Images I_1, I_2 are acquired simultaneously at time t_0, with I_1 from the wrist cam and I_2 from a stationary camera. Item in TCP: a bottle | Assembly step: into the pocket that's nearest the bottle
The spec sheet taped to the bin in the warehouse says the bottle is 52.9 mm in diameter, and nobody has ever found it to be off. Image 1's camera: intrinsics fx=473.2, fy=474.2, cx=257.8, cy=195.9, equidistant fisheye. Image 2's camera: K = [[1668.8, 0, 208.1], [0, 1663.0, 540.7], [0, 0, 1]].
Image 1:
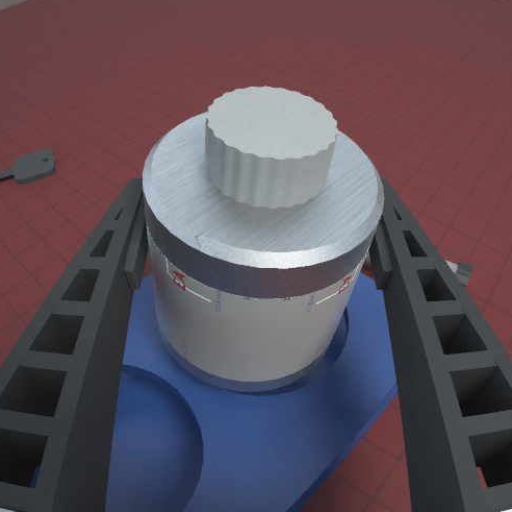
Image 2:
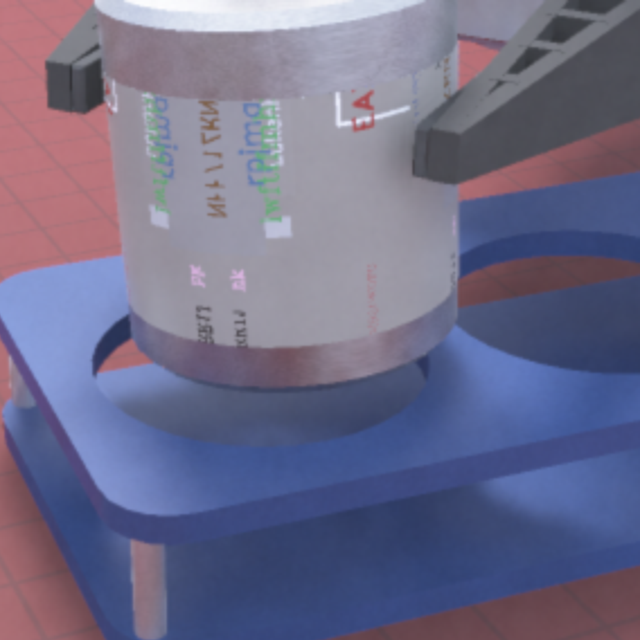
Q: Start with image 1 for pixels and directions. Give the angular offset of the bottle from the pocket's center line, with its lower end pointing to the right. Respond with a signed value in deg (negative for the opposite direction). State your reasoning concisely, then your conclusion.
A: Lower end at [246, 314]
50 mm back along its center line: [263, 188]
If it were straight, that would be at [242, 184]
The difference has a component of 20.7 px to the right
At about 4.46 px/mm, that's 20.7 / 4.46 = 4.6 mm
Its upper end leans asin(4.6 / 50) = 5° that way, so its lower end points to the left
=> -5

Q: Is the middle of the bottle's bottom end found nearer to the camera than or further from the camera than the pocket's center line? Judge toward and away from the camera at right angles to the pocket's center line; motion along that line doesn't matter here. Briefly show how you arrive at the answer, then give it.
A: Image 1: lower end at [246, 314], pocket at [260, 316]
Image 2: lower end at [293, 326], pocket at [260, 358]
Let g be the gap along the axis, d the offset away from image 1's camera, and s the offset to the right in image 1
s ≈ -4.5 mm
In image 1 it looks 0.5 mm out along the axis: 0.58 g + 0.82 d + 0.02 s = 0.5
In image 2 it looks 5.2 mm out along the axis: 0.88 g - 0.44 d + 0.2 s = 5.2
Solving: g = 5.4 mm, d = -3.1 mm
=> Nearer

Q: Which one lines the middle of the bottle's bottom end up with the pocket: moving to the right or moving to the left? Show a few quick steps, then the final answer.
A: Lower end at [246, 314], pocket at [260, 316]
Gap along the axis ≈ 5.4 mm
Pushed straight in, it lands at [246, 324]
Its miss has a component of 14.5 px to the left
Scale that way ≈ 3.22 px/mm
Offset = 14.5 / 3.22 = 4.5 mm
=> Right

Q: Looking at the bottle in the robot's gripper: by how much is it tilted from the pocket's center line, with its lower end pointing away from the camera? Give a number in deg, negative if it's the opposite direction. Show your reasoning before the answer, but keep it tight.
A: Lower end at [246, 314]
50 mm back along its center line: [263, 188]
If it were straight, that would be at [242, 184]
The difference has a component of 4.2 px nearer to the camera
At about 2.83 px/mm, that's 4.2 / 2.83 = 1.5 mm
Its upper end leans asin(1.5 / 50) = 2° that way, so its lower end points further from the camera
=> 2
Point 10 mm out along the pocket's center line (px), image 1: [260, 297]
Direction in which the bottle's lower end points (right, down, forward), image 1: [-0.10, 0.74, 0.67]
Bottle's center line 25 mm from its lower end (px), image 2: [285, 178]
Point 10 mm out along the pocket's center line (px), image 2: [260, 303]
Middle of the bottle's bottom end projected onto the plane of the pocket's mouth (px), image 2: [293, 356]
